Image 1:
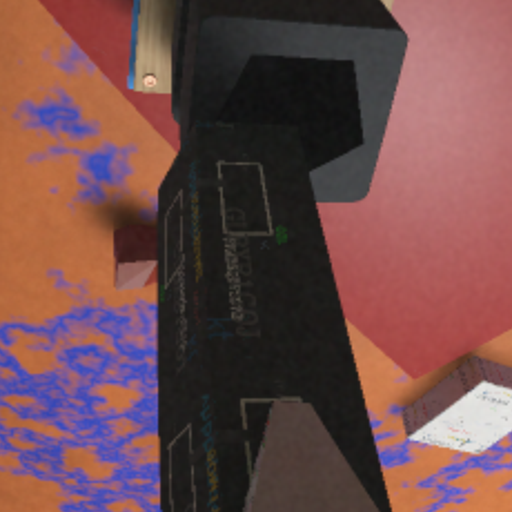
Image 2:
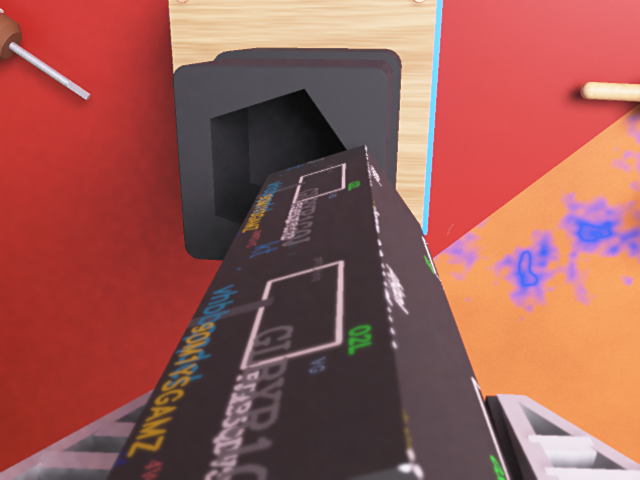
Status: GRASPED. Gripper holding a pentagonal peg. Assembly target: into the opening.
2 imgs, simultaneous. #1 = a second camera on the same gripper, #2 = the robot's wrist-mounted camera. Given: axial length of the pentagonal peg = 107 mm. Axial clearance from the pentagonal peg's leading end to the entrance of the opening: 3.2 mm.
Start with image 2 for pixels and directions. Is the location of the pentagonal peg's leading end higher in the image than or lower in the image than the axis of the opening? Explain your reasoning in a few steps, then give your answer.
Tip at (336, 222), opening at (278, 170)
Gap along the axis ≈ 3.2 mm
Pushed straight in, it lands at (338, 218)
Its miss has a component of 46.0 px toward the bottom of the picture
Scale that way ≈ 4.01 px/mm
Offset = 46.0 / 4.01 = 11.5 mm
Answer: Lower
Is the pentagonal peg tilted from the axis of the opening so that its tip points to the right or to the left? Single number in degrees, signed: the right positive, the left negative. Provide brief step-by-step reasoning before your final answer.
Tip at (336, 222)
50 mm back along its center line: (331, 318)
If it were straight, that would be at (301, 315)
The difference has a component of 30.1 px to the right
At about 6.17 px/mm, that's 30.1 / 6.17 = 4.9 mm
Its tail end leans asin(4.9 / 50) = 6° that way, so its tip points to the left
Answer: -6
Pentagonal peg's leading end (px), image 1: (237, 175)
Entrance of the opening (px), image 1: (292, 119)
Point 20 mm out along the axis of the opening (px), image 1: (307, 169)
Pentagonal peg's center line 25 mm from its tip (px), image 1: (247, 253)
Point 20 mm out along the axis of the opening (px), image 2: (259, 191)
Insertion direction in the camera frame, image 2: [0.14, -0.32, 0.94]
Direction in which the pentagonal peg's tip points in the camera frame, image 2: [0.04, -0.33, 0.94]
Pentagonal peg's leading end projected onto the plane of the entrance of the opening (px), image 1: (236, 167)
